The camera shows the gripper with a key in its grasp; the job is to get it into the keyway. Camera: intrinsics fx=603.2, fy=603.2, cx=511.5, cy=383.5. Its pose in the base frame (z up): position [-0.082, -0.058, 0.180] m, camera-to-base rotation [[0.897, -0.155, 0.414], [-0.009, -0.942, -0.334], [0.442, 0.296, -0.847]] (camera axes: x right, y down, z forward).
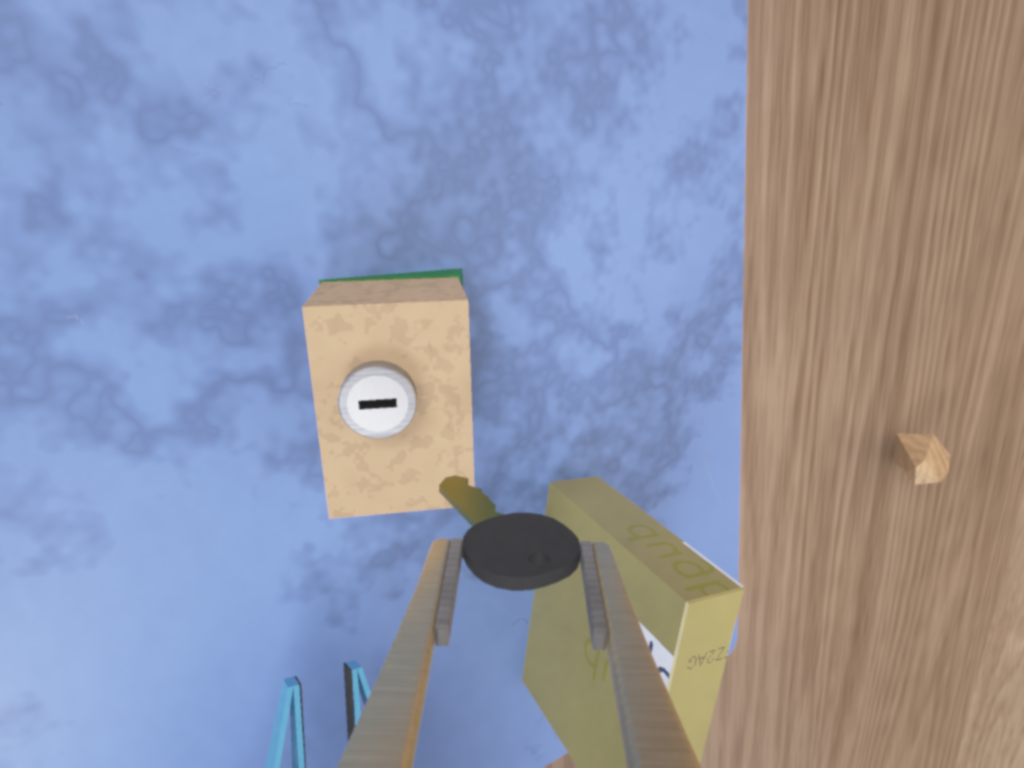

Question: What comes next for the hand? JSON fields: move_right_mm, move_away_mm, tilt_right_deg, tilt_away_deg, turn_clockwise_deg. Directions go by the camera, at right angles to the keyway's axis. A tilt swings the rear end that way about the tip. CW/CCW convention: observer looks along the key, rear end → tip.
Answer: {"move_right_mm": -17.1, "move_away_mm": -16.5, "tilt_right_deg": -20, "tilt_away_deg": 3, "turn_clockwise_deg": -1}
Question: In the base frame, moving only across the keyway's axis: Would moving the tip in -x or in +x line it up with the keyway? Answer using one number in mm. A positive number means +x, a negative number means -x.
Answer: -15.6
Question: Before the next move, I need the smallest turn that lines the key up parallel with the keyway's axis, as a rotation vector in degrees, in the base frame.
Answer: [1, -20, 0]
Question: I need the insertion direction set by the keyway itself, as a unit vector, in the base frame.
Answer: [0.29, 0.00, -0.96]
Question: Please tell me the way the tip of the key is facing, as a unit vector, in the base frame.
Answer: [-0.06, -0.03, -1.00]
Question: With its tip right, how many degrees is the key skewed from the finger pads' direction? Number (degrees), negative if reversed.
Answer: -30.3
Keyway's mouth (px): (377, 403)
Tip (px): (450, 479)
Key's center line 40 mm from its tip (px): (537, 563)
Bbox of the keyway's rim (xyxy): [357, 397, 397, 410]
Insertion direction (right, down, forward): [-0.16, -0.33, 0.93]
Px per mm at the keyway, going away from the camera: 3.8
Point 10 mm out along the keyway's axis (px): (375, 419)
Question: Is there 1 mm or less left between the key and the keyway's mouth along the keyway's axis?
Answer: No
